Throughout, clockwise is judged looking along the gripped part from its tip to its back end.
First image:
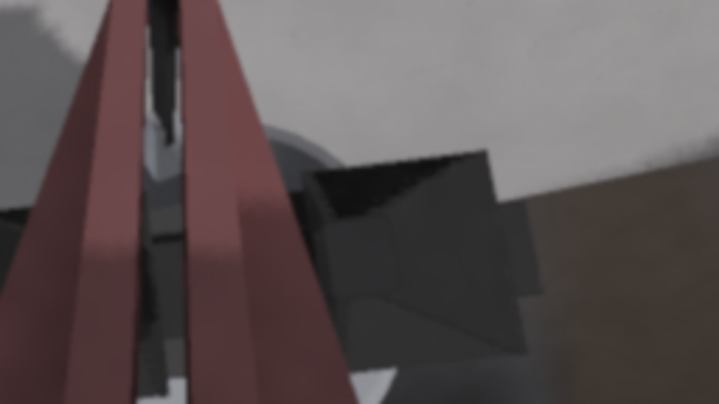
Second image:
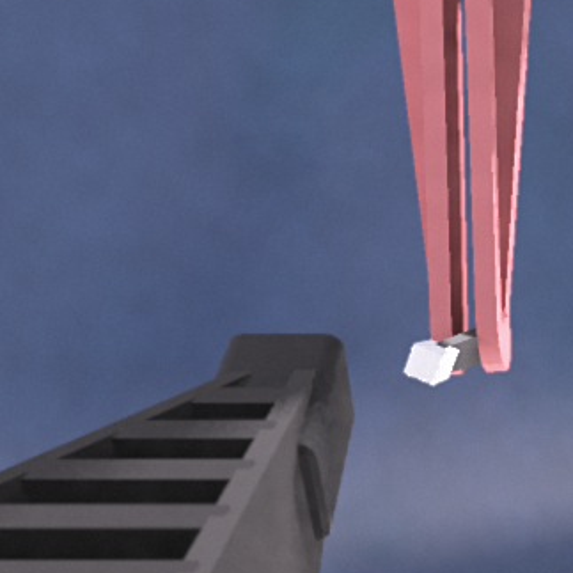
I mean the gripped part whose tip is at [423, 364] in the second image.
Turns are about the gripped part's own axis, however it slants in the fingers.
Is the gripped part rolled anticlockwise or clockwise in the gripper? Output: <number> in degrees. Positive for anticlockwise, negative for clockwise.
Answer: -26
